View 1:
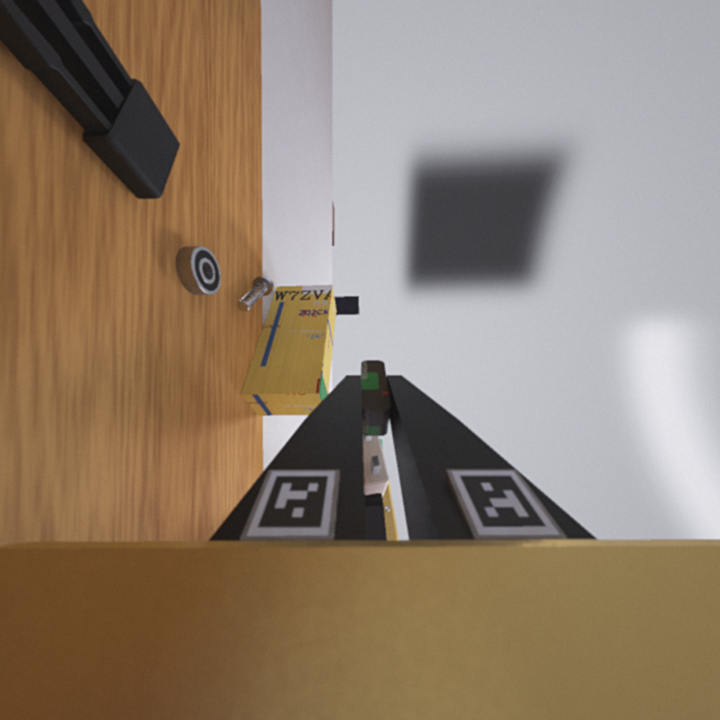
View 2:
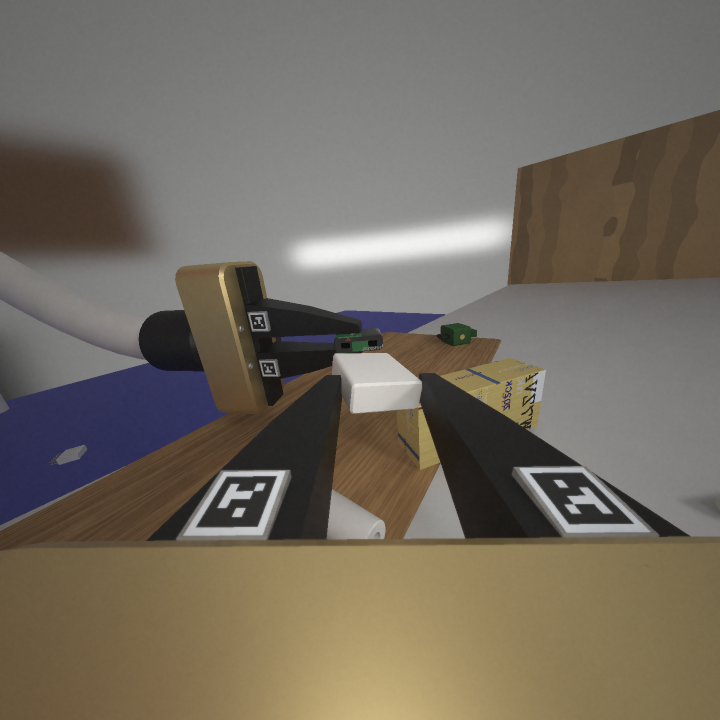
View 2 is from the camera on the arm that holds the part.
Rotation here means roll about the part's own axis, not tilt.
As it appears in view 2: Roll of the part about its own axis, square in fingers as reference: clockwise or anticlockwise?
clockwise
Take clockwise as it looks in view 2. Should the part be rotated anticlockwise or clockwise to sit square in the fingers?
anticlockwise
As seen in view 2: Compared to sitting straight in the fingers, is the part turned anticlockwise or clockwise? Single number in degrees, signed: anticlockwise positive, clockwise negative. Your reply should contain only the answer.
-7
